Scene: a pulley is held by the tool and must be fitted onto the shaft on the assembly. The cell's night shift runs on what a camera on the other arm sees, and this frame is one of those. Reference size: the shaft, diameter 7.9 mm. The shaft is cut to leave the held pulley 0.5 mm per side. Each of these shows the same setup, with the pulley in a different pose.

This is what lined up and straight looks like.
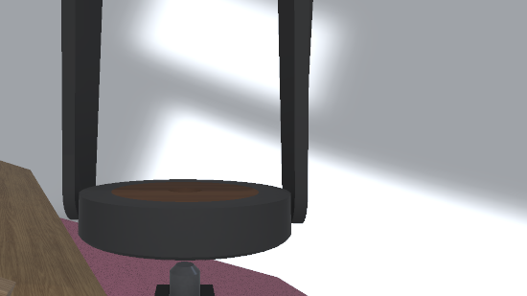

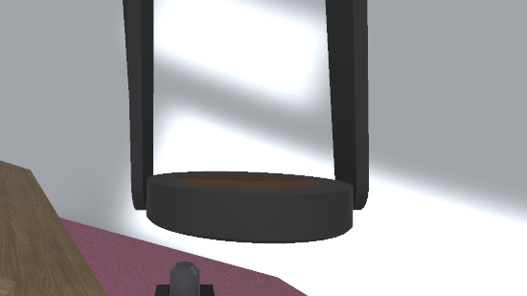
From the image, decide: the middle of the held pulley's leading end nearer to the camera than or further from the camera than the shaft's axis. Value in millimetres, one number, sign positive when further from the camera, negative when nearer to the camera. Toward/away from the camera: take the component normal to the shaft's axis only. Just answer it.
+4.9

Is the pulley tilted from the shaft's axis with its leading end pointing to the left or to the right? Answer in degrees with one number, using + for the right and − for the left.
-1

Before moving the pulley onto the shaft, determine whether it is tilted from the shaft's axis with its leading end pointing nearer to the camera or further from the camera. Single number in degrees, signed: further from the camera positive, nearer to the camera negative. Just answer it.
0

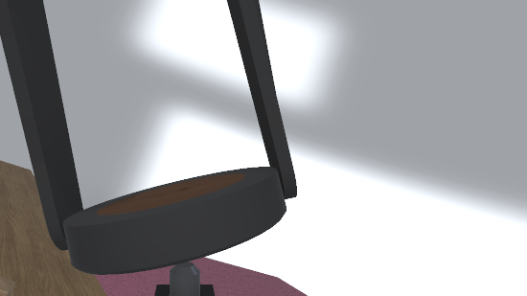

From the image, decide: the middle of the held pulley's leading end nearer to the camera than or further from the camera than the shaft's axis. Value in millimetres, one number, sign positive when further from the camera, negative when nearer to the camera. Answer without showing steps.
-3.3

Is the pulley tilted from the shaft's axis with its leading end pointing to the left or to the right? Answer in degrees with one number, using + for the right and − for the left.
+14

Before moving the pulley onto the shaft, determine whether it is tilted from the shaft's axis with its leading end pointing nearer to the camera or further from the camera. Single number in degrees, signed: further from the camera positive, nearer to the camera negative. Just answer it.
-1

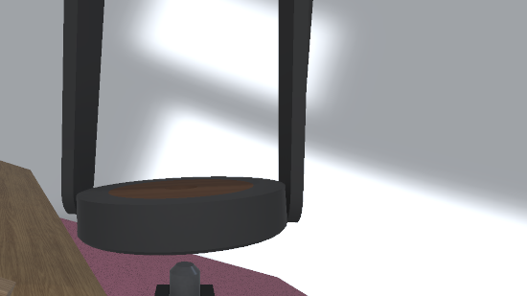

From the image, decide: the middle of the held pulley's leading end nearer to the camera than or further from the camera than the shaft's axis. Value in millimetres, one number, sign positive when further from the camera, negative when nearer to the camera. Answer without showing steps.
+1.4

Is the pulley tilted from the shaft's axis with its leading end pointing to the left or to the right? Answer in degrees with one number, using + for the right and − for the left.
+3

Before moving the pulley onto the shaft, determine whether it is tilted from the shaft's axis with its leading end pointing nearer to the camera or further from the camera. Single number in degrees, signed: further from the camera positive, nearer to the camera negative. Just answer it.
0

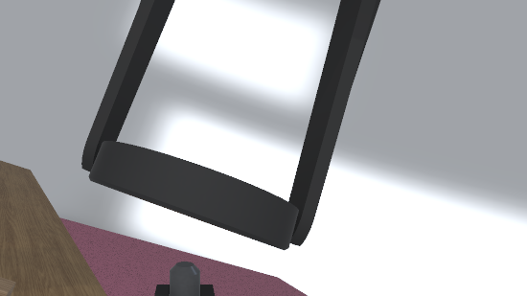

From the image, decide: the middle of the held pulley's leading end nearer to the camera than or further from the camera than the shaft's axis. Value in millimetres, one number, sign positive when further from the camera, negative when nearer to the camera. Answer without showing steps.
+0.2

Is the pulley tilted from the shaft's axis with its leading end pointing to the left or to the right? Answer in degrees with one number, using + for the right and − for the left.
-19

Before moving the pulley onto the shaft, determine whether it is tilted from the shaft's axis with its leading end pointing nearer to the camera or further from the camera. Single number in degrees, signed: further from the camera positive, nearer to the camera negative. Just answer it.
-11

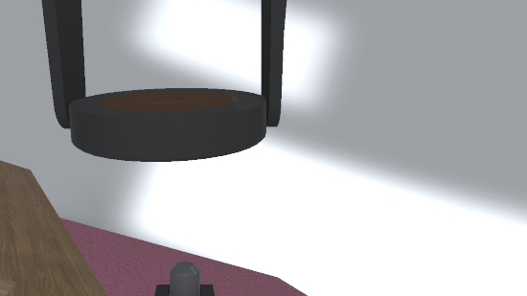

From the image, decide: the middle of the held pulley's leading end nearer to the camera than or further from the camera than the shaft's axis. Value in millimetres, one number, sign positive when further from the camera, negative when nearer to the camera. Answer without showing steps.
+7.9

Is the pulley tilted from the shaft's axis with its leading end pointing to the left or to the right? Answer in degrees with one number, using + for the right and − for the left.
+2

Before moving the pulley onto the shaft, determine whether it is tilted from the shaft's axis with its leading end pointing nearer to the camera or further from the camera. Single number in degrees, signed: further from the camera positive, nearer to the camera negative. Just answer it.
+14
